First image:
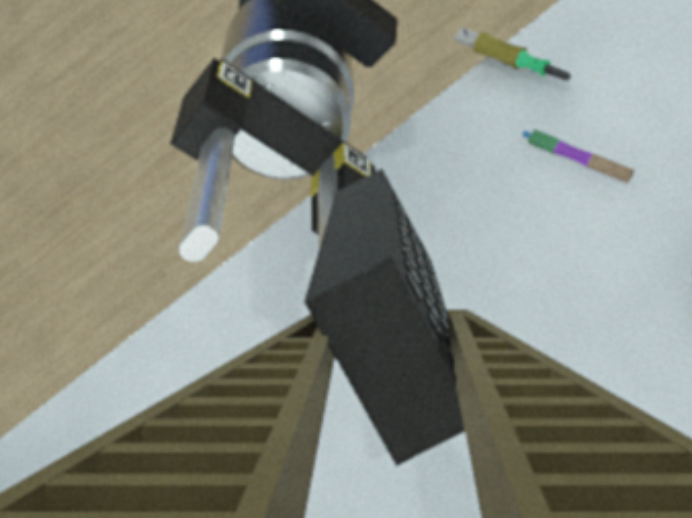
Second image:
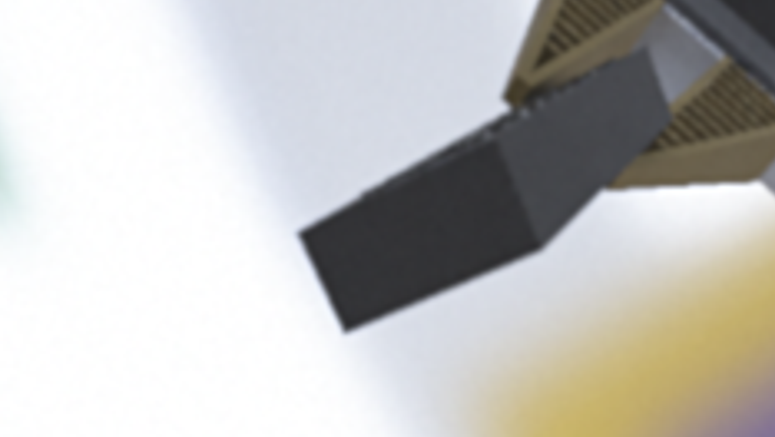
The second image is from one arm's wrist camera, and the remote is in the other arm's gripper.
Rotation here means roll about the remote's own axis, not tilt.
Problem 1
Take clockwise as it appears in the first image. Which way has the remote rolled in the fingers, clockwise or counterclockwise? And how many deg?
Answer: counterclockwise, 28°
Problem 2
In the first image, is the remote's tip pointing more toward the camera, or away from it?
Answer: away
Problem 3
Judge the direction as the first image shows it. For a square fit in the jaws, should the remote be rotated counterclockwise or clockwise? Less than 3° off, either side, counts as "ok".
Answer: clockwise
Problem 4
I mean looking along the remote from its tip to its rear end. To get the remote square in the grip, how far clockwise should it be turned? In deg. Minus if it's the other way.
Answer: -28
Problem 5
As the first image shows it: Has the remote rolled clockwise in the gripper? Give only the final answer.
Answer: no
